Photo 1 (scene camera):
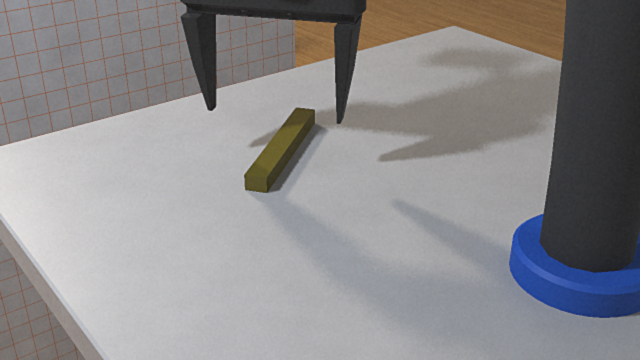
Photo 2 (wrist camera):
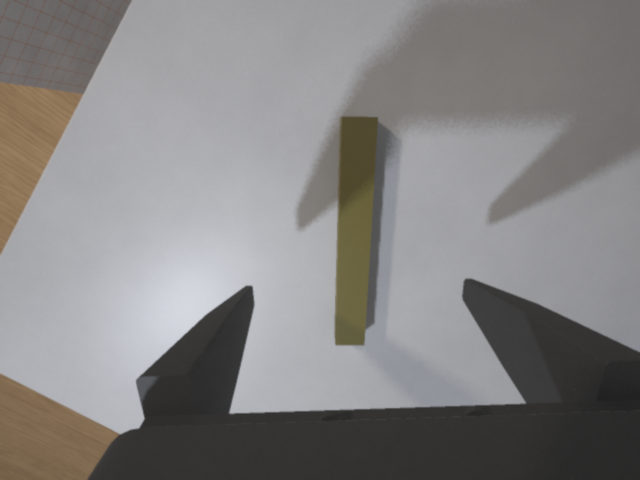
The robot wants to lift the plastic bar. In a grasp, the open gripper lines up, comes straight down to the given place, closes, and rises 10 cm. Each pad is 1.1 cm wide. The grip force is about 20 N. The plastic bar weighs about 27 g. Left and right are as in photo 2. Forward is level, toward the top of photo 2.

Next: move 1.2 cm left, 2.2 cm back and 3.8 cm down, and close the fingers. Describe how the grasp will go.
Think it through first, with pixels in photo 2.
Open fingertips: (247, 298) and (413, 292)
Their height above the table: 0.3 cm
Way in: clear.
The fingers overlap it by 1.0 cm from their tips.
Width at the pads: 1.9 cm
Once gripped, the pads press on it head-on.
Weight: about 27 g
Center of mass: (353, 239), 3.7 cm horizontally from the middle of where it's gripped
The pads can hold that.
Answer: It's held firmly, and lifts cleanly.
